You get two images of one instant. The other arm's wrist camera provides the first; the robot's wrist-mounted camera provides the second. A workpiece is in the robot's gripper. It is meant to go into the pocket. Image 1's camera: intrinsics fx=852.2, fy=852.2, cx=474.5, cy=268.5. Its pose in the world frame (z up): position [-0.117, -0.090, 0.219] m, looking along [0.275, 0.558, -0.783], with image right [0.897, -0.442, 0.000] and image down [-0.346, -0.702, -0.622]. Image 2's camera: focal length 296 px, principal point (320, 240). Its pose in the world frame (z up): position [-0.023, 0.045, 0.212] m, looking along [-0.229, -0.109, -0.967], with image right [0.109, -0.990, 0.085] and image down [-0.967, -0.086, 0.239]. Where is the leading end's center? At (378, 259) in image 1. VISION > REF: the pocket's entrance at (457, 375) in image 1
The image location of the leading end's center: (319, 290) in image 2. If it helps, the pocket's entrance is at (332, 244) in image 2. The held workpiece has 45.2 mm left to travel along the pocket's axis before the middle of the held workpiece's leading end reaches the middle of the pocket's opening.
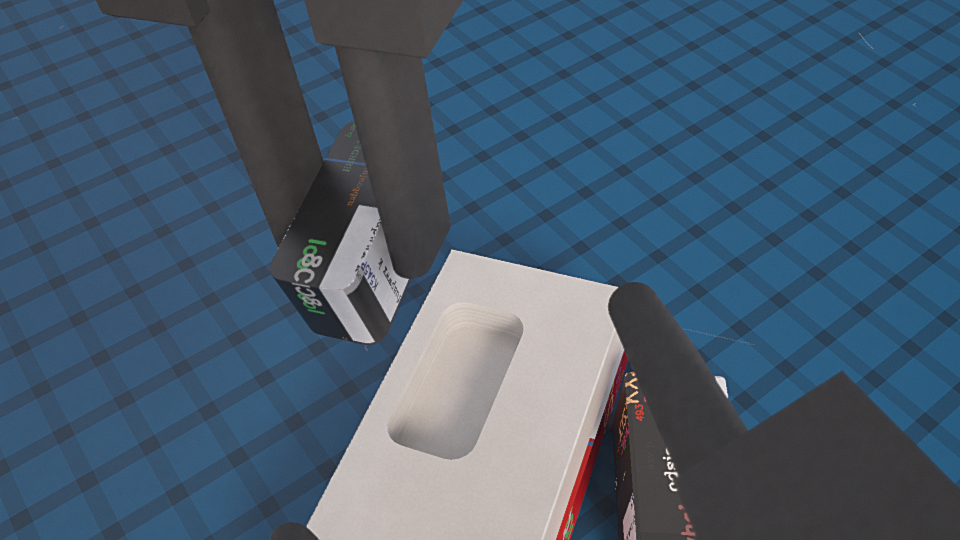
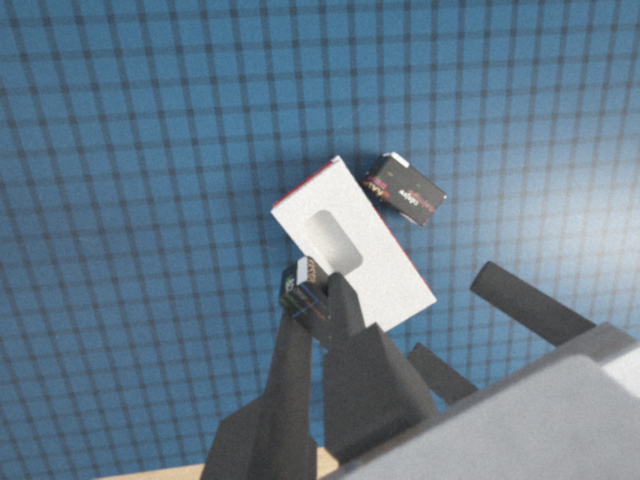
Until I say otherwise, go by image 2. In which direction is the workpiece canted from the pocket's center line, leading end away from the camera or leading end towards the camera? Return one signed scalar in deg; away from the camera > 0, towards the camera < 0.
-9
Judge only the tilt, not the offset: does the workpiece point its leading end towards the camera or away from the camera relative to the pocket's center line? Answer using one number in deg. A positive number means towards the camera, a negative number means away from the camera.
9
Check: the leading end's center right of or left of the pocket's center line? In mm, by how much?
Left, 8.8 mm
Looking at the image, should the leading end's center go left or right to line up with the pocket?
Right
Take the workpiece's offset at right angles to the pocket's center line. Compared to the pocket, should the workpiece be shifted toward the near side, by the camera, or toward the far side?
Toward the near side, 9.2 mm.
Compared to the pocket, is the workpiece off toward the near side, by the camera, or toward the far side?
Toward the far side, 9.2 mm.
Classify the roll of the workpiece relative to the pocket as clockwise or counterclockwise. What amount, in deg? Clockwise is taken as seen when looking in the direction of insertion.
Counterclockwise, 1°
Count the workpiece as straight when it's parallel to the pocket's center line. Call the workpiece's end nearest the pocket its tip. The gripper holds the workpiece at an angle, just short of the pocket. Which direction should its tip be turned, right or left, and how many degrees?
Right, 2 degrees
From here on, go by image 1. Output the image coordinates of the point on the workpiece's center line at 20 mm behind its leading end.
(350, 204)
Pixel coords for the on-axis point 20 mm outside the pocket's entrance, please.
(448, 329)
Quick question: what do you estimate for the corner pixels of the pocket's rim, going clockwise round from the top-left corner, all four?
(450, 297), (529, 317), (466, 465), (378, 438)
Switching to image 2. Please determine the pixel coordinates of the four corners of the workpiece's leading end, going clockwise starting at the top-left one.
(278, 273), (308, 252), (357, 306), (328, 323)
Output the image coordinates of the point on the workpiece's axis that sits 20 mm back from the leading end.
(321, 316)
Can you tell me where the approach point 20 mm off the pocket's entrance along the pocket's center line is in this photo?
(333, 255)
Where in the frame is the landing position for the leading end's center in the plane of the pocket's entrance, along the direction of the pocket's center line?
(319, 258)
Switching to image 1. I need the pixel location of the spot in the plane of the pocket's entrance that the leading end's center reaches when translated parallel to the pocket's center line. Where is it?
(410, 372)
